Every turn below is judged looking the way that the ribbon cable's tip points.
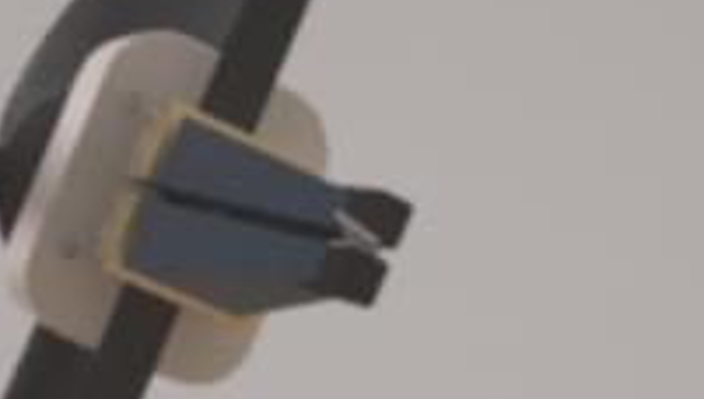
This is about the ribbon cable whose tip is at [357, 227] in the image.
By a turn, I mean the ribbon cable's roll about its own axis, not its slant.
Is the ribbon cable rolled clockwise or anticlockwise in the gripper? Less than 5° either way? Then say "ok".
anticlockwise
